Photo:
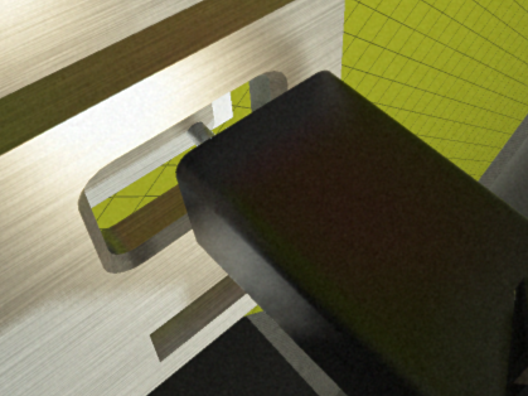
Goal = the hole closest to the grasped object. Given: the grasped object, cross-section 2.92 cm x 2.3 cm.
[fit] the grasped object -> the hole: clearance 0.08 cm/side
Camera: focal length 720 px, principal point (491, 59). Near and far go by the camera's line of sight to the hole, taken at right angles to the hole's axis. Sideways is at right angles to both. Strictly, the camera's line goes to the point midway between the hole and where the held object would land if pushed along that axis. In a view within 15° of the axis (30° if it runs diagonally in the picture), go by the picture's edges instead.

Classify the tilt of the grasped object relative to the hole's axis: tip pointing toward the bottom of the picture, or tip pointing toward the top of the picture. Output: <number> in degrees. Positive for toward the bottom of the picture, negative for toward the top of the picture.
+2
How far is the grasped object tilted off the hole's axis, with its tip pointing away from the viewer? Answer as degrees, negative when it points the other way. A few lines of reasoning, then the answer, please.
If it were straight, the grasped object would be seen about 62° from end-on
It's seen about 56° from end-on
Its back end leans 62 - 56 = 6° toward the viewer, so its tip points away from the viewer
So: +6
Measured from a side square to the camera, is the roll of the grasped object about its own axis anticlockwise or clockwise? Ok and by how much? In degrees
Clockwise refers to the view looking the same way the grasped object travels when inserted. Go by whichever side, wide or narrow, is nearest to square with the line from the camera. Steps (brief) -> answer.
Across its tip, its midline runs from (185, 209) to (334, 110)
Square to the camera, that would run from (199, 227) to (327, 90)
So it's rolled about 23° clockwise
So: 23° clockwise
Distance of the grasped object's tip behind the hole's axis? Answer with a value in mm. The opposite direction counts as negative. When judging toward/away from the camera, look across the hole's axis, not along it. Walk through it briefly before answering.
Tip at (265, 156), hole at (199, 171)
Gap along the axis ≈ 4.3 mm
Pushed straight in, it lands at (249, 140)
Its miss has a component of 10.2 px away from the viewer
Scale that way ≈ 3.15 px/mm
Offset = 10.2 / 3.15 = 3.2 mm
So: +3.2
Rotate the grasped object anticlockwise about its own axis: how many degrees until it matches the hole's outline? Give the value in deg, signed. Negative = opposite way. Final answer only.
0
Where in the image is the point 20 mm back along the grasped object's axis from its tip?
(348, 228)
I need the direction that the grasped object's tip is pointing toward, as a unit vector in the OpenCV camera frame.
[-0.76, -0.49, 0.42]
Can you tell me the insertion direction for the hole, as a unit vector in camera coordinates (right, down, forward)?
[-0.75, -0.57, 0.34]
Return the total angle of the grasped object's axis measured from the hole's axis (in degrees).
7
